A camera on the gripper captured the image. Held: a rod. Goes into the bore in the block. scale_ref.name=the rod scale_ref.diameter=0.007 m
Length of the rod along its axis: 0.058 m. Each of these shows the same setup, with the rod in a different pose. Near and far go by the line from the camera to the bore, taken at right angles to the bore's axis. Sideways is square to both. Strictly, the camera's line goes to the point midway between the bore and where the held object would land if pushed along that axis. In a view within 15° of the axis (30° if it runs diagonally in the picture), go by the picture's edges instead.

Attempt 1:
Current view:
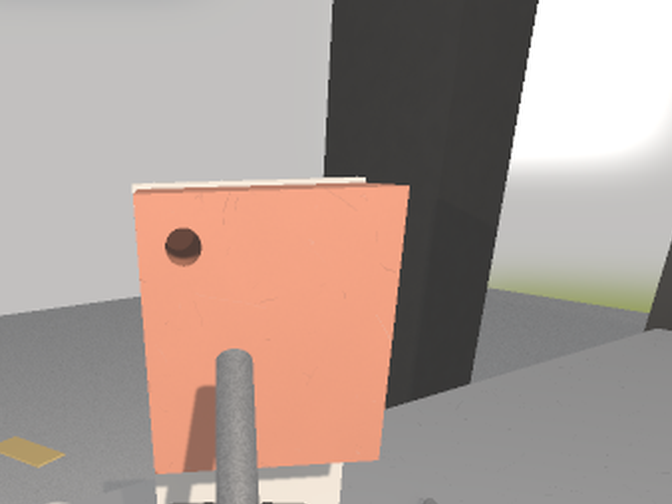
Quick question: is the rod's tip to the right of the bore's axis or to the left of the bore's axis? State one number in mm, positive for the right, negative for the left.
8.2
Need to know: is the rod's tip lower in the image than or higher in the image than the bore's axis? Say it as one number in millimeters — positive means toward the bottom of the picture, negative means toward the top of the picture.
17.8
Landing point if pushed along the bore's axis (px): [222, 333]
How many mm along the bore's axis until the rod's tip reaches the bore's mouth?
Can't tell exactly when looking along the axis: roughly 18 to 32 mm. A side view would settle it.

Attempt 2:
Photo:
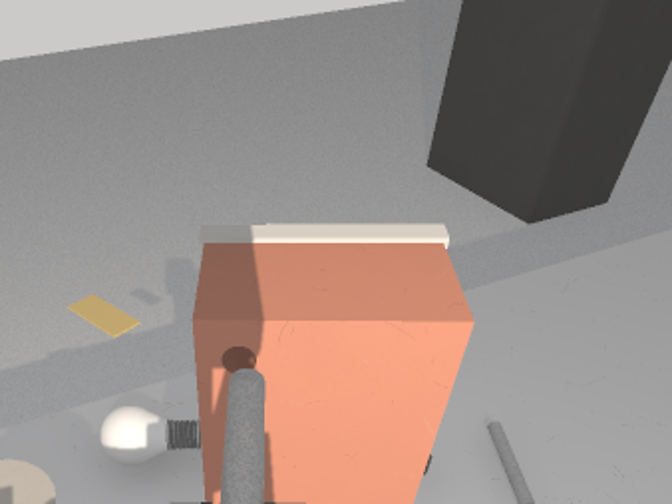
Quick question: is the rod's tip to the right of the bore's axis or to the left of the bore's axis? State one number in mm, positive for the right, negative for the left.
1.9
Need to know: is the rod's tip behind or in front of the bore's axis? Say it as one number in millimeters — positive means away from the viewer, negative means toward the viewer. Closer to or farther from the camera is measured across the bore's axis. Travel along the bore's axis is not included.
-4.3
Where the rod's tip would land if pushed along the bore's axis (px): [248, 344]
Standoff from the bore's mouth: 12.4 mm

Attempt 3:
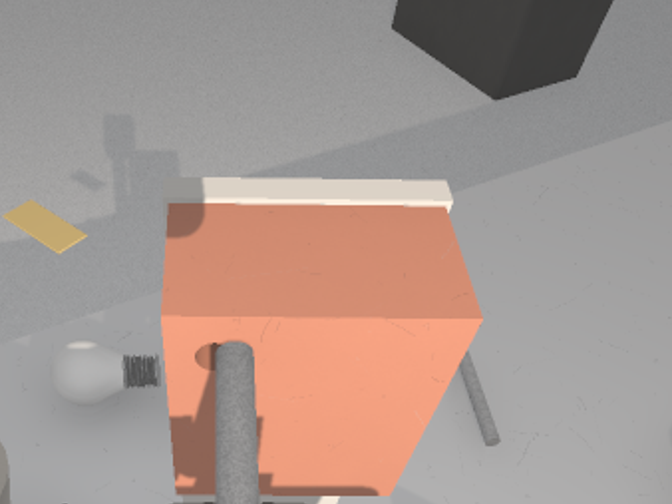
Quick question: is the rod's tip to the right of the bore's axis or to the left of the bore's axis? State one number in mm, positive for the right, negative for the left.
3.7
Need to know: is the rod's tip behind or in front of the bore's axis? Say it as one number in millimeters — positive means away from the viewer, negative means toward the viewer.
-1.2
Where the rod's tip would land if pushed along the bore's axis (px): [234, 352]
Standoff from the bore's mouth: 0.4 mm

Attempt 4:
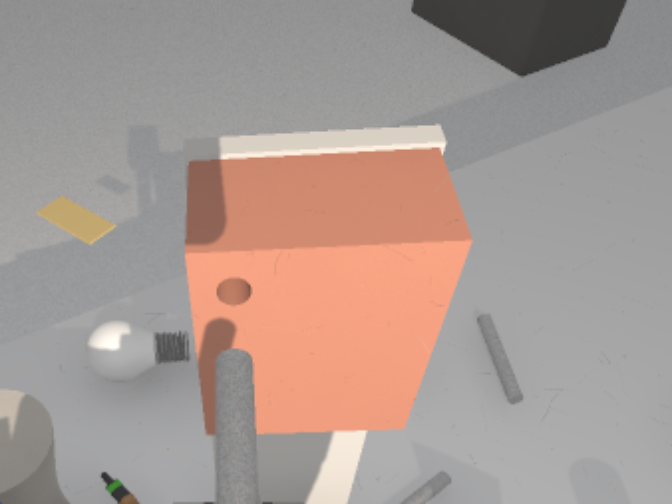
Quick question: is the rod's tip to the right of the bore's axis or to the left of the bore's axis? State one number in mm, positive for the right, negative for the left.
-0.3
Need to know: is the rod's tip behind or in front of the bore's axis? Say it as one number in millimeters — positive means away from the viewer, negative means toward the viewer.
-2.7
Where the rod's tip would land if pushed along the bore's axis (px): [232, 281]
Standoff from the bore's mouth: 22.1 mm

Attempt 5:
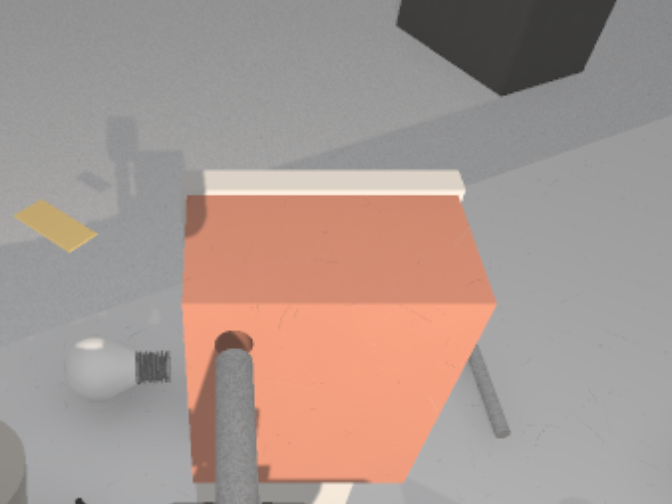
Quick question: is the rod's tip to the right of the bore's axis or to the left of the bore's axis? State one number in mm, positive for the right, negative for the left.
0.0
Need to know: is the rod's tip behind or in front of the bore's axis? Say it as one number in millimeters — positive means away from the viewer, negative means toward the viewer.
0.0
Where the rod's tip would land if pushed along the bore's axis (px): [233, 344]
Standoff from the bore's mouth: 4.4 mm

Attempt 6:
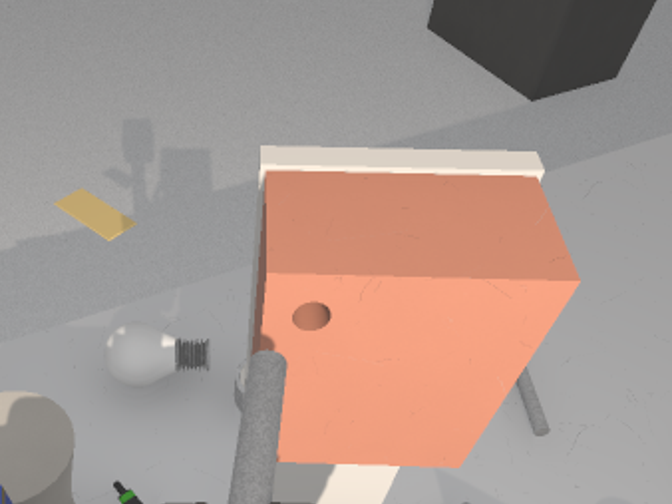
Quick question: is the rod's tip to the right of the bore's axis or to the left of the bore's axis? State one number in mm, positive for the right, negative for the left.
-8.5
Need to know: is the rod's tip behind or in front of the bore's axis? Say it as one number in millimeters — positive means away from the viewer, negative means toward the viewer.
0.8
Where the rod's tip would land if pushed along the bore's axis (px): [267, 323]
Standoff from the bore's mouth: 10.5 mm

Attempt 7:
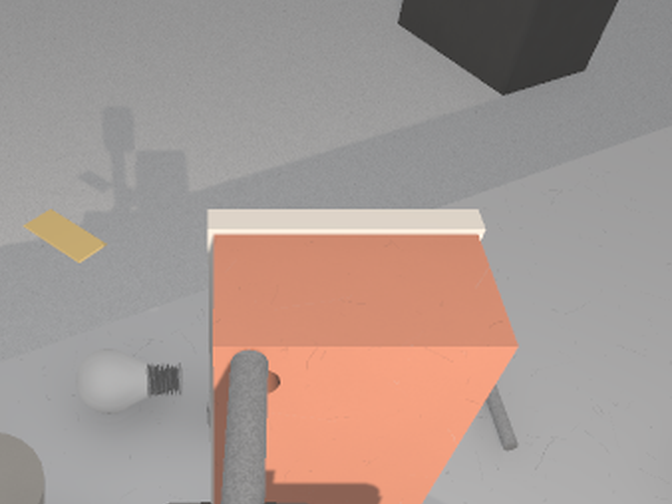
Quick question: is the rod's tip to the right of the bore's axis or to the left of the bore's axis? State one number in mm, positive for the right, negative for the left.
-2.1
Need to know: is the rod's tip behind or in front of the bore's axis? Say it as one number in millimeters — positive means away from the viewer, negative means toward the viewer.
-6.2
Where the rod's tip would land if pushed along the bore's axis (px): [249, 361]
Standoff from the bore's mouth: 0.4 mm

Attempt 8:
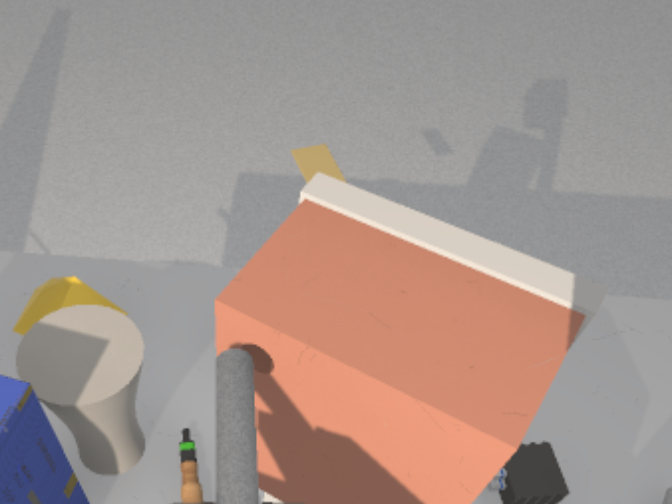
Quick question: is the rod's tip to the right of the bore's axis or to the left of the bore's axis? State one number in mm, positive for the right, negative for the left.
-3.0
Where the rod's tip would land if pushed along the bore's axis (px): [243, 350]
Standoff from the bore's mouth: 3.2 mm
